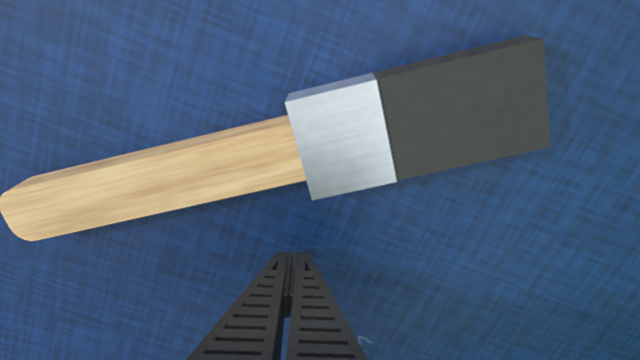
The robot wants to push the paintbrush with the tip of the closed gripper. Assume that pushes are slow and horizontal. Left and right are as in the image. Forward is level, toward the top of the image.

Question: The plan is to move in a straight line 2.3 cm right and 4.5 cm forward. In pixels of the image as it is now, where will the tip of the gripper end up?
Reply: [367, 134]

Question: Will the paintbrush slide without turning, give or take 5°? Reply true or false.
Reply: false
